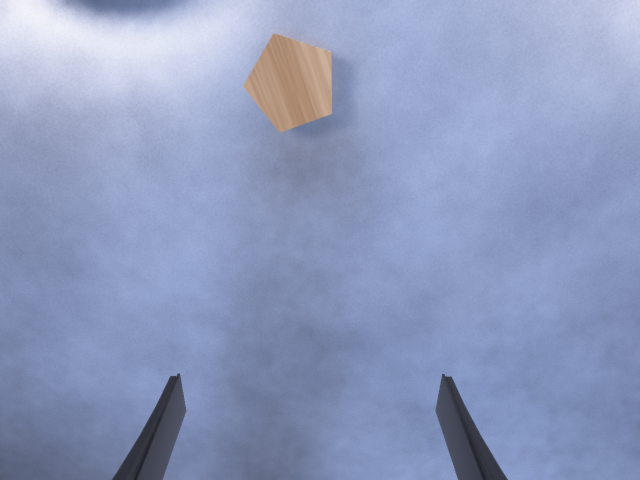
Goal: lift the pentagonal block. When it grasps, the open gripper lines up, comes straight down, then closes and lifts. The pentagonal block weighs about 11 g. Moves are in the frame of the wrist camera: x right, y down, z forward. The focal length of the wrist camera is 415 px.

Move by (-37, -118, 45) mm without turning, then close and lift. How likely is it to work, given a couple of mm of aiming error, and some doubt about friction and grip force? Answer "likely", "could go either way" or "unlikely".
unlikely

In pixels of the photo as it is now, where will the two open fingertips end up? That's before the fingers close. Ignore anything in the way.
(132, 78) and (323, 81)

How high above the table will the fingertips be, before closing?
7 mm

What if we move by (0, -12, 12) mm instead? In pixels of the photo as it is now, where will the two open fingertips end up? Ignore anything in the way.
(194, 344) and (428, 345)

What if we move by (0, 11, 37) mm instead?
(212, 387) and (412, 387)

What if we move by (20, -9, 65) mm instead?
(269, 323) and (441, 324)

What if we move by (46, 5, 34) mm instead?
(325, 374) and (528, 375)

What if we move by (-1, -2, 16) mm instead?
(194, 369) and (421, 370)

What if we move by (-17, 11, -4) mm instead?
(125, 434) and (389, 434)
